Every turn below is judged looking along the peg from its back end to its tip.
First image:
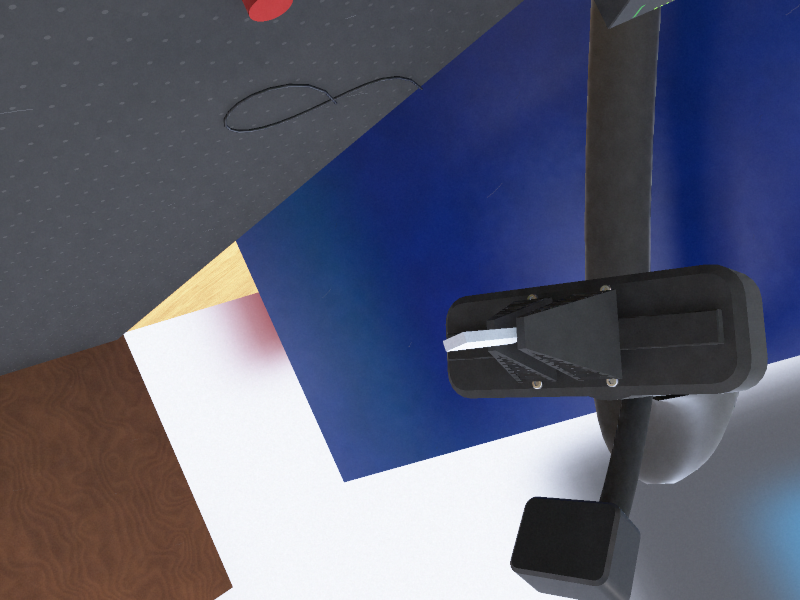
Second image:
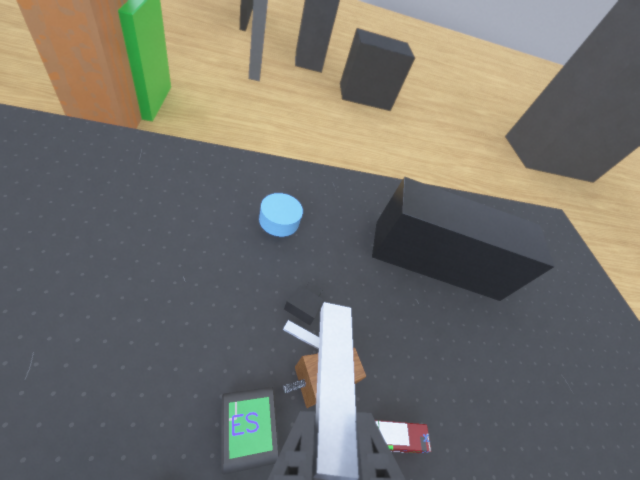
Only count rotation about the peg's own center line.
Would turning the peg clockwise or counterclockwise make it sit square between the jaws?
counterclockwise

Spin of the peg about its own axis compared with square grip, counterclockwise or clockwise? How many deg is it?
clockwise, 16°
